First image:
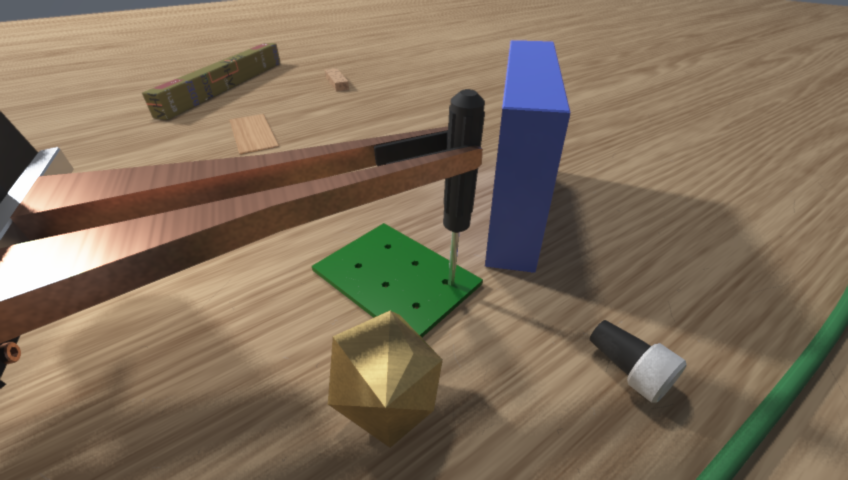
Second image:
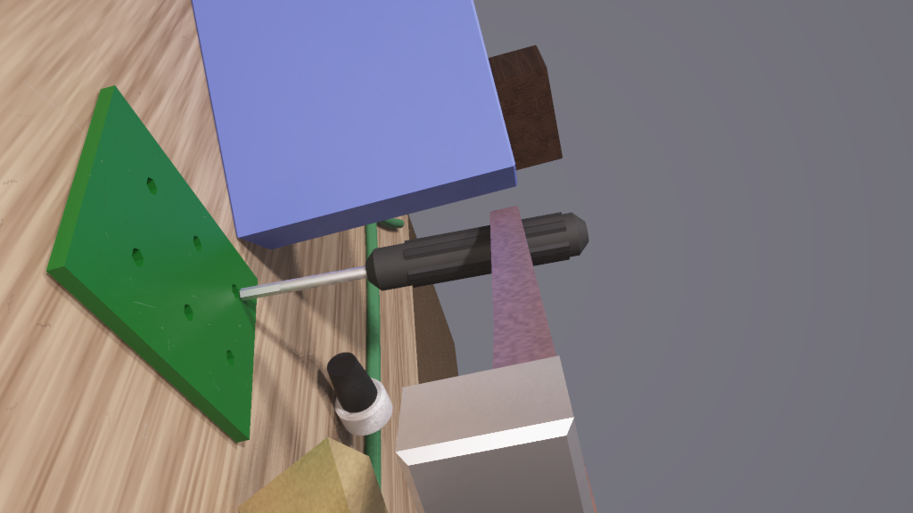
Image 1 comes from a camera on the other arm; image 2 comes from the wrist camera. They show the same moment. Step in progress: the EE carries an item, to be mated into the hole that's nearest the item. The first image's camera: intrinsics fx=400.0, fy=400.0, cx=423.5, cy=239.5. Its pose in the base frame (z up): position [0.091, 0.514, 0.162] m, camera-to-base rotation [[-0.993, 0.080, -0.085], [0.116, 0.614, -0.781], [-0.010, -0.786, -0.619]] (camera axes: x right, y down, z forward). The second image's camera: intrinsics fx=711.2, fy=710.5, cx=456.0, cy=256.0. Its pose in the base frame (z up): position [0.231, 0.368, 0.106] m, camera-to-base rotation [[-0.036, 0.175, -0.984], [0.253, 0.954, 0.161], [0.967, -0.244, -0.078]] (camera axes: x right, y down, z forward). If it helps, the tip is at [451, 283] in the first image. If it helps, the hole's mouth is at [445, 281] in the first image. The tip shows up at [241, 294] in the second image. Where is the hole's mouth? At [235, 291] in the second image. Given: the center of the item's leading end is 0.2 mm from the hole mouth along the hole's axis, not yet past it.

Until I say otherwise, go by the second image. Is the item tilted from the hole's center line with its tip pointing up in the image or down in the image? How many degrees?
Up, 4°

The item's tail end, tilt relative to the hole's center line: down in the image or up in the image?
Down

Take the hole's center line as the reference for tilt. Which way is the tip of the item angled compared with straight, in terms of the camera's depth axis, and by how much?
Toward the camera, 2°

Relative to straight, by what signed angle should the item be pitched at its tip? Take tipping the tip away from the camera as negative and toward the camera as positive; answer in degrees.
-2°

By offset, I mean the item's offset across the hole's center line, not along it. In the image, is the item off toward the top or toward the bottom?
Bottom

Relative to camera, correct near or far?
Near

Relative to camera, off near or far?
Far
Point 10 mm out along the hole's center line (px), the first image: [446, 264]
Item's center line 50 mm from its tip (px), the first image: [459, 187]
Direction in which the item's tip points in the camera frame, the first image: [-0.02, 0.74, 0.67]
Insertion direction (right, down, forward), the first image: [0.01, 0.79, 0.62]
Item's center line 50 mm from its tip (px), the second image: [445, 257]
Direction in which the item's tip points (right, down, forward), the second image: [-0.98, 0.18, 0.05]
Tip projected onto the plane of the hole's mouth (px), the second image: [240, 294]
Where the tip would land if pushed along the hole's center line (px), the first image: [451, 283]
